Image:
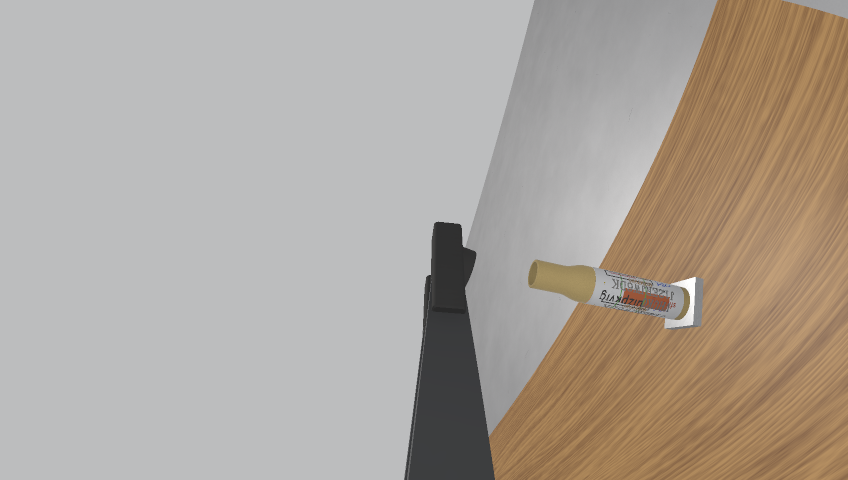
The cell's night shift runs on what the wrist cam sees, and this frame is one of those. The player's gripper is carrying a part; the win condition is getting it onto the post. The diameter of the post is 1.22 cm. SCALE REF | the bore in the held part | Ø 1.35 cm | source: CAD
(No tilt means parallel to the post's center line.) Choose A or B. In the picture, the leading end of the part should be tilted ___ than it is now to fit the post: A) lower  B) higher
B

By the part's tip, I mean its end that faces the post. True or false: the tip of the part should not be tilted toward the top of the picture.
False

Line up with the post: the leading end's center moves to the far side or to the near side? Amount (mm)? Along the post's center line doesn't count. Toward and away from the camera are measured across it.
far side, 1 mm

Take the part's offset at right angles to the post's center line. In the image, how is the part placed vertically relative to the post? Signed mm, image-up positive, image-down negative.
-5 mm

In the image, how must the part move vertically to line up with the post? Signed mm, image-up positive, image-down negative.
+5 mm
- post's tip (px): x=532, y=273
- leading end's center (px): x=468, y=272
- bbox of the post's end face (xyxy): [527, 259, 538, 287]
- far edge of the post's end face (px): x=528, y=272
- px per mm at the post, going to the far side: 0.7
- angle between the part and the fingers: 100°
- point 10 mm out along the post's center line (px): x=510, y=268
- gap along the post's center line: 27 mm
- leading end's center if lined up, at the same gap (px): x=470, y=260
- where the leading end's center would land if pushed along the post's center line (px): x=531, y=285
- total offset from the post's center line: 5 mm
